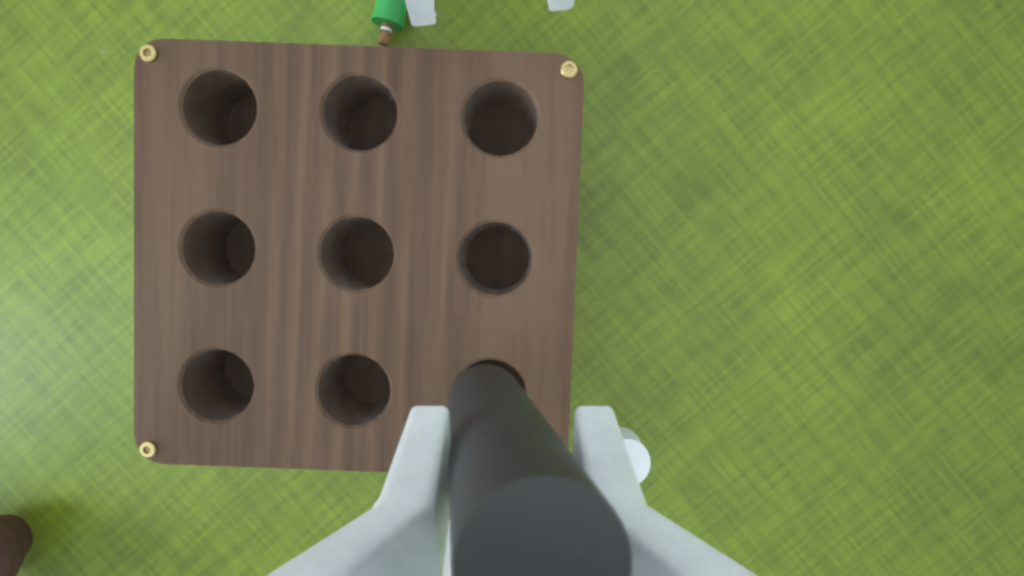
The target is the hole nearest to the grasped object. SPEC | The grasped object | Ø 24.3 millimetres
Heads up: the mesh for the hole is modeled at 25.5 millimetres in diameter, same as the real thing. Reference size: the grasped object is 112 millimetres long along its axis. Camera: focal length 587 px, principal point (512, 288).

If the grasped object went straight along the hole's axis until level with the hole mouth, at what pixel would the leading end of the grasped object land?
(487, 389)

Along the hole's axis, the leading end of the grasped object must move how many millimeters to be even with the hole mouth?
Can't tell exactly from nearly end-on: about 0 to 21 mm. A side view would help.

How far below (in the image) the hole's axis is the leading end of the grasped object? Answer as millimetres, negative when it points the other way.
-2.3

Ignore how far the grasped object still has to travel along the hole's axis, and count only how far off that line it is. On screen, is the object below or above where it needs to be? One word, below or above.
above

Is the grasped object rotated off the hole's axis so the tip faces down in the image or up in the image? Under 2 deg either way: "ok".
Down

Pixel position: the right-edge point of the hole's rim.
(526, 395)

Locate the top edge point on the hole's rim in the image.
(490, 359)

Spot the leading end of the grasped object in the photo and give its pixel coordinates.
(485, 402)

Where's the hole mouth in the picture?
(490, 395)

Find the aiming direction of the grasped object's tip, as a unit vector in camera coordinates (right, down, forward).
[-0.11, 0.00, 0.99]

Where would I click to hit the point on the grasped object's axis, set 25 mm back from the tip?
(491, 419)

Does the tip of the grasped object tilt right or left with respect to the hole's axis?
Left

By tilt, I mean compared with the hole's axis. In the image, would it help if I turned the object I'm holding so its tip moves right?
Yes

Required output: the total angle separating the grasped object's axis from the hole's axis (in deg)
7
